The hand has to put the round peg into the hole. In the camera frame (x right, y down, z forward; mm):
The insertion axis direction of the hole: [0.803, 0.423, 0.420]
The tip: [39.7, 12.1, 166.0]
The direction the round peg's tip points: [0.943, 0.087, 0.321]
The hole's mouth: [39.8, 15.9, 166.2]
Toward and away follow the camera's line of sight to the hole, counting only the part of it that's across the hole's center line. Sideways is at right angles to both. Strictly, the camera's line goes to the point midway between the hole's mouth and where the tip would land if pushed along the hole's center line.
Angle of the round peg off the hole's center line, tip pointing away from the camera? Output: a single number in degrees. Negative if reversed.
-4
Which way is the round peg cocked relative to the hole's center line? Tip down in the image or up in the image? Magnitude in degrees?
21 degrees up
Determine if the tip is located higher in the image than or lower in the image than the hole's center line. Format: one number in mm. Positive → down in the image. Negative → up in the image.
-3.3
